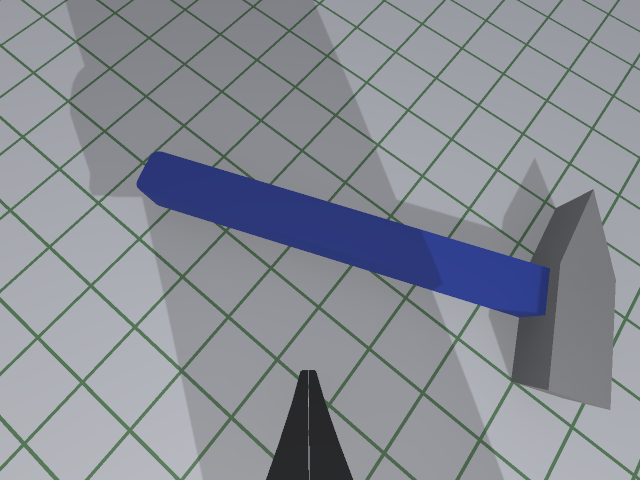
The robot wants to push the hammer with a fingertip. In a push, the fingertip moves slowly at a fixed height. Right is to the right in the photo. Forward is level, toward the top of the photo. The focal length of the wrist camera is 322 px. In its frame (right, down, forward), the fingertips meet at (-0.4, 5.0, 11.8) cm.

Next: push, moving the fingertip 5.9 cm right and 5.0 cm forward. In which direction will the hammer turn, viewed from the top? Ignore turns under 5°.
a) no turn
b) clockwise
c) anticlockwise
b
